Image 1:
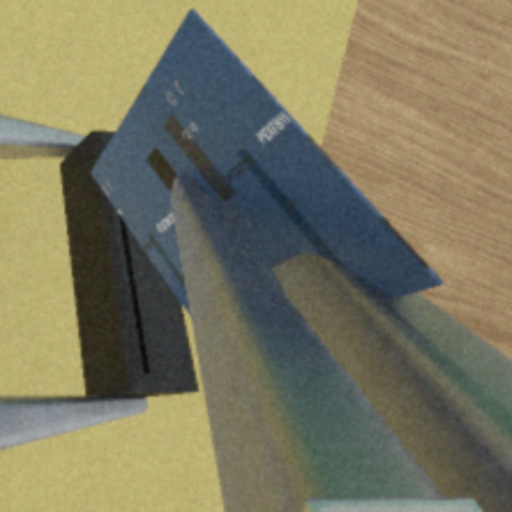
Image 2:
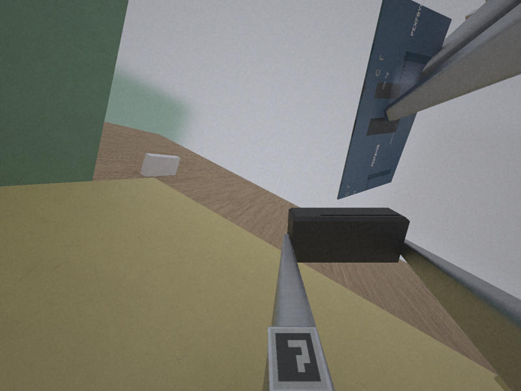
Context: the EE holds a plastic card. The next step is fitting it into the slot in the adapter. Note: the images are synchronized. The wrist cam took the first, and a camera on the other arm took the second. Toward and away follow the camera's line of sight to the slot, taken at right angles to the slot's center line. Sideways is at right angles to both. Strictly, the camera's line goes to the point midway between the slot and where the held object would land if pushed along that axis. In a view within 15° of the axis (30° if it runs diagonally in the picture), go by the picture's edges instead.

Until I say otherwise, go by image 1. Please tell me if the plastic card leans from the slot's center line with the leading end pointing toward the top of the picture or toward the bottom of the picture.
Down

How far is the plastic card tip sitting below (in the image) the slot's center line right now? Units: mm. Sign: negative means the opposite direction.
-1.8

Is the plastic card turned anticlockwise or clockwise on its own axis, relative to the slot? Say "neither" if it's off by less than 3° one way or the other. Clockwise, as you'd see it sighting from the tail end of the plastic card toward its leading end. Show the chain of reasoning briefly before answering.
Across its leading end, its midline runs from (94, 176) to (210, 343)
Matched to the slot, that would run from (132, 166) to (167, 357)
So it's rolled about 28° anticlockwise
Final answer: Anticlockwise

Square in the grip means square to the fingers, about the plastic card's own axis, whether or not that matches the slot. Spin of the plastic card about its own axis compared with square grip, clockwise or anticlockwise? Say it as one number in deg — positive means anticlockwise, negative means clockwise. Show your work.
Across its leading end, its midline runs from (94, 176) to (210, 343)
Square in the fingers, that would run from (132, 166) to (167, 357)
So it's rolled about 28° anticlockwise
Final answer: 28

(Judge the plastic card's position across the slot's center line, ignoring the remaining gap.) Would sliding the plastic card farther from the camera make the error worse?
No

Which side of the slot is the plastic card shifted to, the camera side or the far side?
The camera side, 2.7 mm.

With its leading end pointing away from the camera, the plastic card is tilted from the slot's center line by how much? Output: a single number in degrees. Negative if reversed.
9

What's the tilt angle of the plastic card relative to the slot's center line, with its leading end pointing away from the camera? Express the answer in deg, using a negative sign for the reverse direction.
9

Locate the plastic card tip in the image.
(148, 254)

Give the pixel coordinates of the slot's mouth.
(130, 271)

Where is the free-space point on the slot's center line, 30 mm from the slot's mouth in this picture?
(179, 247)

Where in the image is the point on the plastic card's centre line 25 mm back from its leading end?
(178, 230)

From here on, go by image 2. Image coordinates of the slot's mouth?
(359, 215)

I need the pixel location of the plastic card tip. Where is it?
(366, 190)

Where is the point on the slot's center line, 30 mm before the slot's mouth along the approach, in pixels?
(367, 172)

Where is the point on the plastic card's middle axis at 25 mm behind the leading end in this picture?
(378, 151)

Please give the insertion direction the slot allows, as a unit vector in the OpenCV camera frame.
[0.00, 0.95, 0.31]

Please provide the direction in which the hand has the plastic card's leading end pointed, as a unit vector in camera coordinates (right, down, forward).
[0.00, 0.89, 0.46]

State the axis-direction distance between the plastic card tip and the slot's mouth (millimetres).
19.1

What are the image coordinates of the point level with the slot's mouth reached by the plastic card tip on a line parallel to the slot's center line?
(361, 217)

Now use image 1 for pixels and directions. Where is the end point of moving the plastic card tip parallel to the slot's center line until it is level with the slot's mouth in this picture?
(120, 269)
